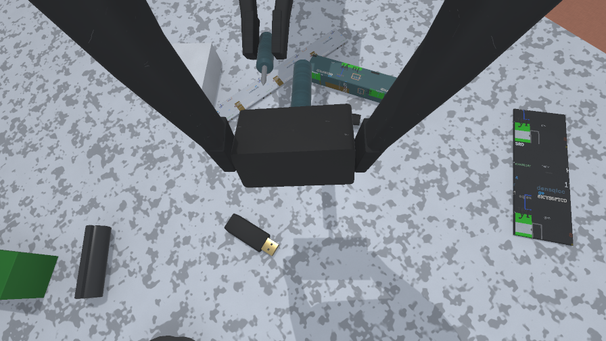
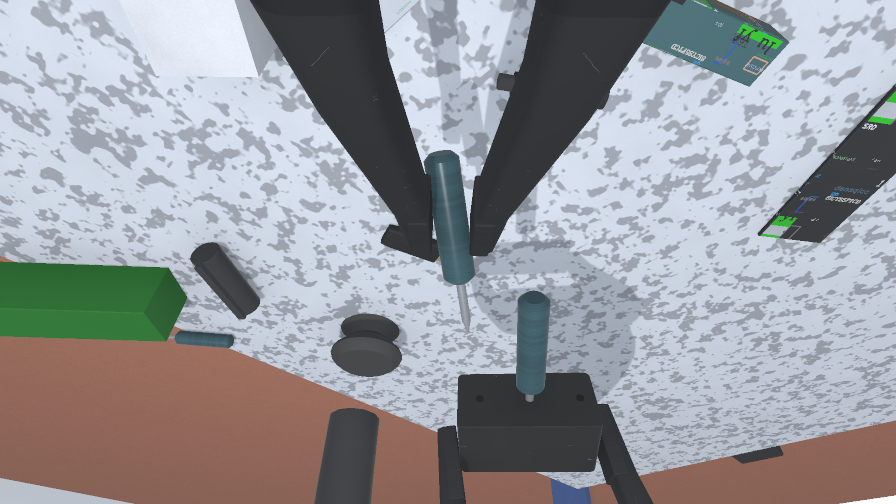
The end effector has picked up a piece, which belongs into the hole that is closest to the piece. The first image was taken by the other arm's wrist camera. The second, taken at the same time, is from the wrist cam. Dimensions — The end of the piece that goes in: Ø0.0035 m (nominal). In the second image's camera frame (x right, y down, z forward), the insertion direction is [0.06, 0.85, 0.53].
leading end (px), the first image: (263, 85)

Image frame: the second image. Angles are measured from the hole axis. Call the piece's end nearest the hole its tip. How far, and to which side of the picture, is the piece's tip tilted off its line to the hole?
5° to the right

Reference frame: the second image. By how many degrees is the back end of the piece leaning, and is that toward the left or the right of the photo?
5°, toward the left.
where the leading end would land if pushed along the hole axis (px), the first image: (256, 129)
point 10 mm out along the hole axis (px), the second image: (479, 382)
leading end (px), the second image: (468, 331)
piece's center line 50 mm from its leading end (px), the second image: (449, 213)

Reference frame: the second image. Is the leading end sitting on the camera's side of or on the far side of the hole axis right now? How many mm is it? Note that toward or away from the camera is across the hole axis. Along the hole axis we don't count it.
far side, 0.8 mm

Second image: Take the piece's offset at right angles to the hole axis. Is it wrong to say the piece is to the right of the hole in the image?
Yes
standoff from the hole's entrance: 38.6 mm
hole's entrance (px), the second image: (479, 398)
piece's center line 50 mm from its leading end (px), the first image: (266, 50)
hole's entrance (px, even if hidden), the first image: (262, 127)

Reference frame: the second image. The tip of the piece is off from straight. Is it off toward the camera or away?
toward
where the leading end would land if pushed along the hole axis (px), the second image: (471, 397)
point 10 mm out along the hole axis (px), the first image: (264, 115)
